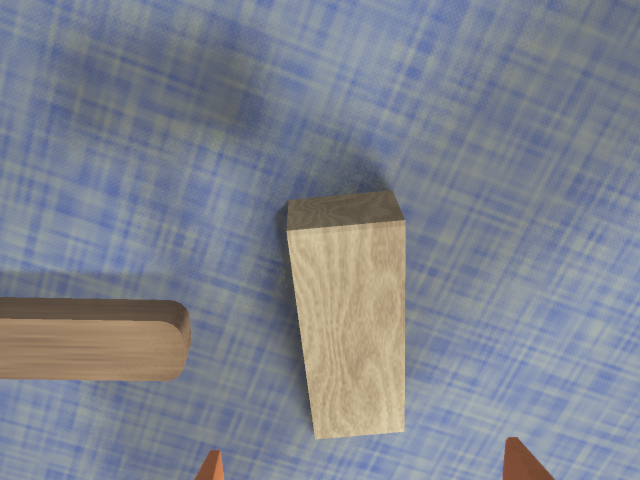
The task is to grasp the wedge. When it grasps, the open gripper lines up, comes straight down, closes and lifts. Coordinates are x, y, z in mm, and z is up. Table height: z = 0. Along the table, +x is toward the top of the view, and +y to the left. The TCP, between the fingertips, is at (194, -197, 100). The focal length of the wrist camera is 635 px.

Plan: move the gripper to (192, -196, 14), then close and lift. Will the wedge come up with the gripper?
Yes.

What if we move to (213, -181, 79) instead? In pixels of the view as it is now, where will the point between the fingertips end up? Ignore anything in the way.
(298, 353)

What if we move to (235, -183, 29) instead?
(303, 210)

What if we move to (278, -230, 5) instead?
(442, 65)

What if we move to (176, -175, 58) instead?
(280, 415)
